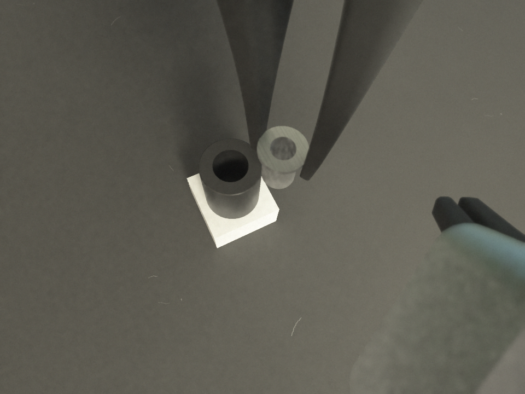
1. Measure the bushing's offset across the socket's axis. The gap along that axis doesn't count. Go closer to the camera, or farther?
Farther.

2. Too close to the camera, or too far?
Too close.

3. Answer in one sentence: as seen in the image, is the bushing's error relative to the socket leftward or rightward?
Its error is rightward.

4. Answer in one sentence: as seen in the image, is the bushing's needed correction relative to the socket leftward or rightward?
Its needed correction is leftward.

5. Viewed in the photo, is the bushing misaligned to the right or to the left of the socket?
Right
